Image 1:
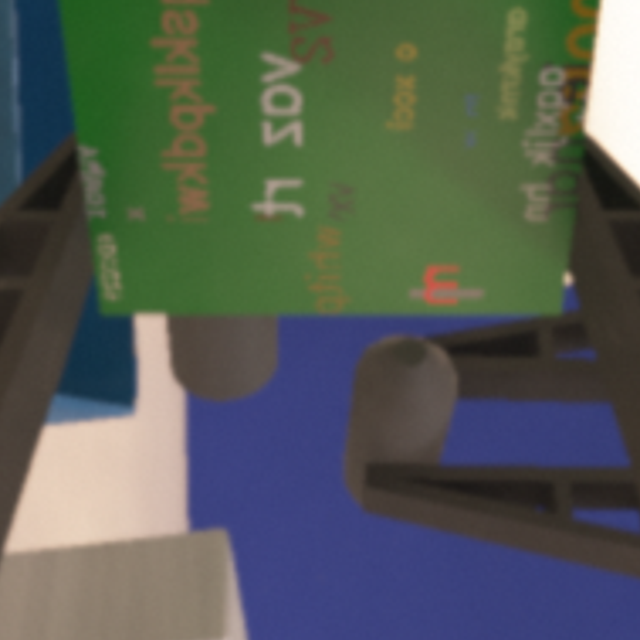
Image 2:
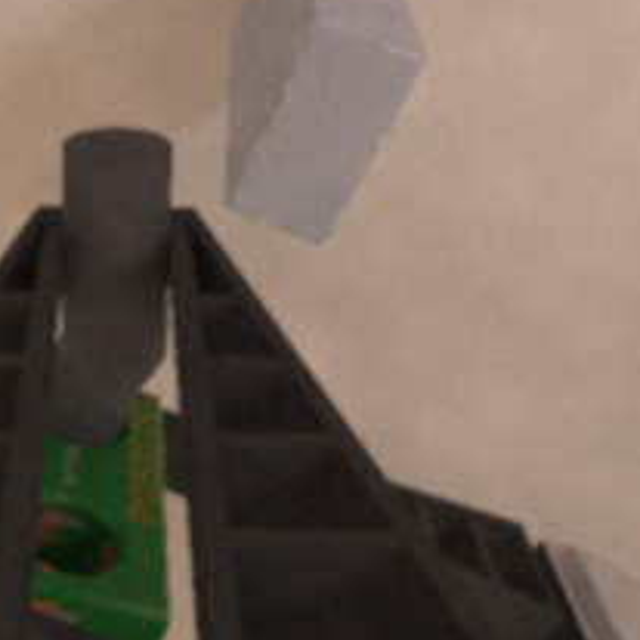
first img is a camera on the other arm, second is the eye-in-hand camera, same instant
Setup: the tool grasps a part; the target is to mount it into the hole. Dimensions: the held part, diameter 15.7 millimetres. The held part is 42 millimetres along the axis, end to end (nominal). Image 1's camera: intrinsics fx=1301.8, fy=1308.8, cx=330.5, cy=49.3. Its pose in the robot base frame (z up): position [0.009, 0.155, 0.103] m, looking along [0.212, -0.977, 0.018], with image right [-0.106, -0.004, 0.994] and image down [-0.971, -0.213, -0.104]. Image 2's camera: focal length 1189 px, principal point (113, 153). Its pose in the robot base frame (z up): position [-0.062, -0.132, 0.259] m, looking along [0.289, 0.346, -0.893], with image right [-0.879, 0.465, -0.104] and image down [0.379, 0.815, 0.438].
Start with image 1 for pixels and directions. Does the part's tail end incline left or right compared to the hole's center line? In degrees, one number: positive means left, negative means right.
4

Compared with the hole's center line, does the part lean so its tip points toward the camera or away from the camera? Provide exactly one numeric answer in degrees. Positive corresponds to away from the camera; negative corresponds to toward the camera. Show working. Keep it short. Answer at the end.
Tip at (411, 352)
30 mm back along its center line: (394, 440)
If it were straight, that would be at (404, 487)
The difference has a component of 41.4 px away from the camera
At about 5.13 px/mm, that's 41.4 / 5.13 = 8.1 mm
Its tail end leans asin(8.1 / 30) = 16° that way, so its tip points toward the camera
So: -16

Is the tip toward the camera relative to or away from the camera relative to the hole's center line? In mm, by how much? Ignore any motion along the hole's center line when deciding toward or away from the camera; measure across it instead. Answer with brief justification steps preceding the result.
Image 1: tip at (411, 352), hole at (447, 233)
Image 2: tip at (114, 403), hole at (71, 531)
Let g be the gap along the axis, d the offset away from image 1's camera, and s the offset to the right in image 1
s ≈ -4.1 mm
In image 1 it looks 17.2 mm out along the axis: 0.75 g - 0.66 d - 0.01 s = 17.2
In image 2 it looks -0.4 mm across the axis (right is positive): -0.96 d + 0.29 s = -0.4
Solving: g = 22.2 mm, d = -0.8 mm
So: Toward, 0.8 mm

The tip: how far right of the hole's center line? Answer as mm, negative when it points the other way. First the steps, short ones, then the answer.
Tip at (411, 352), hole at (447, 233)
Gap along the axis ≈ 22.2 mm
Pushed straight in, it lands at (416, 235)
Its miss has a component of 30.4 px left
Scale that way ≈ 7.43 px/mm
Offset = 30.4 / 7.43 = 4.1 mm
So: -4.1

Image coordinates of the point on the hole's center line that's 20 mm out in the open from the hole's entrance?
(440, 339)

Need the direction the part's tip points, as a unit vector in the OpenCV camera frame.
[0.04, -0.65, -0.76]

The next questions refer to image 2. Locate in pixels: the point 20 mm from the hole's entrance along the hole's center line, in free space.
(107, 430)

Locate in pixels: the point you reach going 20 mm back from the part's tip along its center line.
(115, 286)

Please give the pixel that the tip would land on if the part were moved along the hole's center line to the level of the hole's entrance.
(75, 514)

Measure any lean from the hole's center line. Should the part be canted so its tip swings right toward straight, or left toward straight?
Left

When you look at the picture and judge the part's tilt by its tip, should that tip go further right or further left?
The tip should go further left.
